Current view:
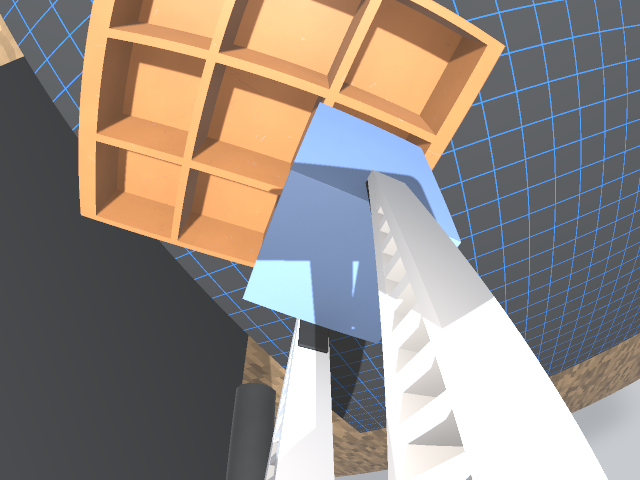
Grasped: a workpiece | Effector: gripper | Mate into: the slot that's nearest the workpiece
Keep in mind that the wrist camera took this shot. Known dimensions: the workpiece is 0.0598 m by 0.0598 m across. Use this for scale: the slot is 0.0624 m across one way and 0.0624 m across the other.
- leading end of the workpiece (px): x=349, y=170
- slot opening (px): x=362, y=167
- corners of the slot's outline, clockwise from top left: x=334, y=101, x=431, y=143, x=384, y=221, x=295, y=192
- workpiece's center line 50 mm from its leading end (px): x=346, y=217
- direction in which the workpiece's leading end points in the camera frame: [0.09, -0.59, 0.80]
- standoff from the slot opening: 10.6 mm
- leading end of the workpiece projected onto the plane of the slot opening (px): x=347, y=162
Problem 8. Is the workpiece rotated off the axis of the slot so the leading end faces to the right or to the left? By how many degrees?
right, 5 degrees
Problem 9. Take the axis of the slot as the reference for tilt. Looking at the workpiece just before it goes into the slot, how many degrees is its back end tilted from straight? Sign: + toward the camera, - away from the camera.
+5°
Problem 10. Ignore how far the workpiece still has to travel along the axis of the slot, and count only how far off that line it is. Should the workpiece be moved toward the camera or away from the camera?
away from the camera
